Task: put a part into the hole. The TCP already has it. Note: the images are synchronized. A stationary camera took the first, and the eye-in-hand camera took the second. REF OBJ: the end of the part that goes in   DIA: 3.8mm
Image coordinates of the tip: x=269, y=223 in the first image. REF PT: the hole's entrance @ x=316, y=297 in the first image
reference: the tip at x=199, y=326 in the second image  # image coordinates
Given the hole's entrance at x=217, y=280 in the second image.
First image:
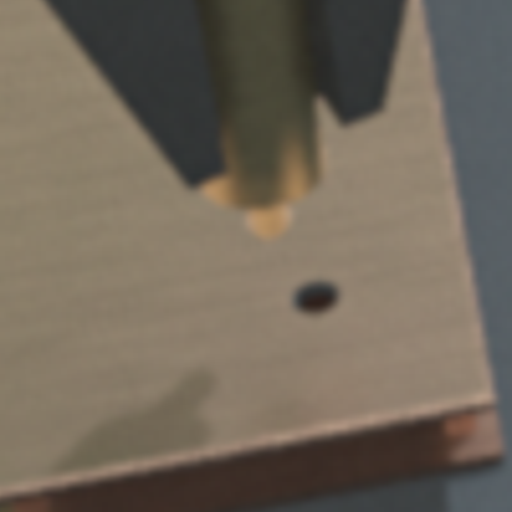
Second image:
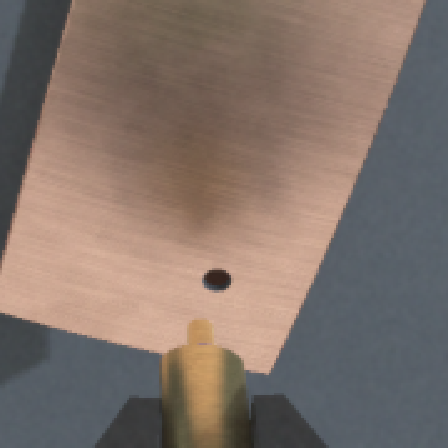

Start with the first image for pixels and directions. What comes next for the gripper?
Swing the part's tail end 3° left and 7° to the far side, pivoting on its tip. Move the part 2.8 mm right and 0.8 mm to the far side. Then push it straight in.
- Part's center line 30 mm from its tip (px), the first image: x=242, y=17
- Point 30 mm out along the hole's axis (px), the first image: x=267, y=73
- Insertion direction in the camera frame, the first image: [0.01, 0.73, 0.68]
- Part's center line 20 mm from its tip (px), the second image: x=206, y=433
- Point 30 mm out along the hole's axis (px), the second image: x=226, y=410
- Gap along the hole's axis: 11.8 mm
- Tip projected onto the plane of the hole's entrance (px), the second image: x=198, y=281
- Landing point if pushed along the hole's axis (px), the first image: x=288, y=309
